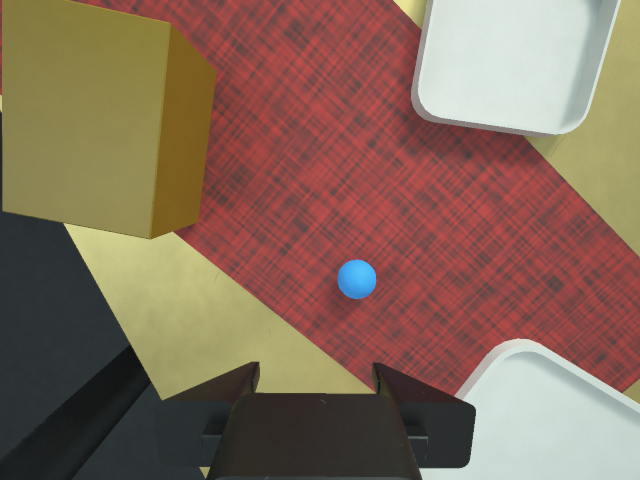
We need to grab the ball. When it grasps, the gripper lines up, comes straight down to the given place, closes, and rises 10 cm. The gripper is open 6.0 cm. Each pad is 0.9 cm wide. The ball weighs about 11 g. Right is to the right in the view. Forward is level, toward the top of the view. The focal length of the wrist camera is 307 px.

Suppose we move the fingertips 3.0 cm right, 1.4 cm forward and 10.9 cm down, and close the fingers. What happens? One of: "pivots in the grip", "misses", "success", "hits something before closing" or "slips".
success
